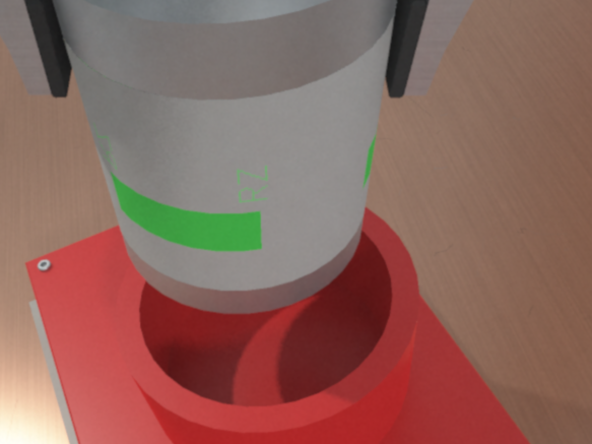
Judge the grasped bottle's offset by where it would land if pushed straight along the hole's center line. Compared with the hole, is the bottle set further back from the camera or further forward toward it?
Further back

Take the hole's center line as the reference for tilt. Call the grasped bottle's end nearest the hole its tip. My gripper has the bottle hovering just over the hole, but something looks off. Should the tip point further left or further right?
Further right.

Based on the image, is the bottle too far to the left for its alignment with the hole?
Yes

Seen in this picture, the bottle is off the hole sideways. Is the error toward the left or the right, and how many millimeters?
Toward the left, 1.3 mm
